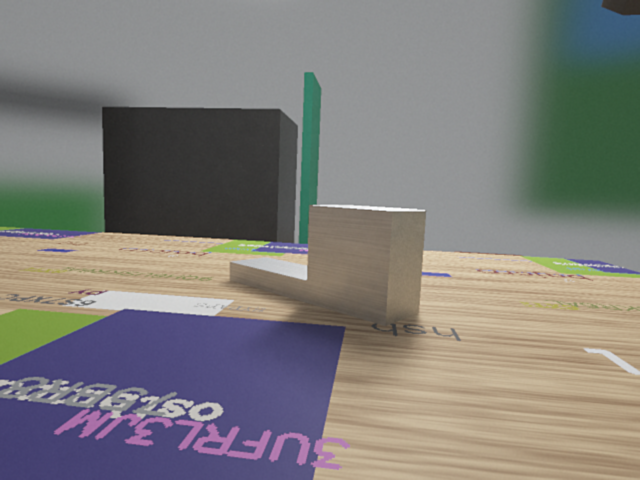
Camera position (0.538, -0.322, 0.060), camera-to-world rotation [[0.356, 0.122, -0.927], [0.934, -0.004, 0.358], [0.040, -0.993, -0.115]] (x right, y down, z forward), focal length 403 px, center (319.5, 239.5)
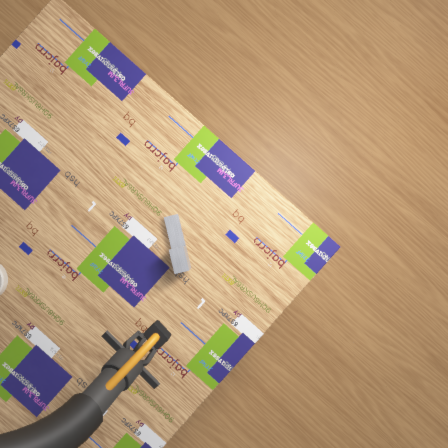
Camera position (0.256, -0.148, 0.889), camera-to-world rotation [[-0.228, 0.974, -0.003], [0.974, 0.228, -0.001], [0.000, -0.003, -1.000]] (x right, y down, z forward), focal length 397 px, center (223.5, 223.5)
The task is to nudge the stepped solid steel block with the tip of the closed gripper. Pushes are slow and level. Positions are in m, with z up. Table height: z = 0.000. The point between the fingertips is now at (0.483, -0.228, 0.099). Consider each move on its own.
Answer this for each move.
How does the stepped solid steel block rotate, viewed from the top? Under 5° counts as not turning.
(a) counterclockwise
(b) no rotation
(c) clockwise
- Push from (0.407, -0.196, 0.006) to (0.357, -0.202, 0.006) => a
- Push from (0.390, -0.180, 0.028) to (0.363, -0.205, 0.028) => b
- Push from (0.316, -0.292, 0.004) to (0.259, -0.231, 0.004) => c
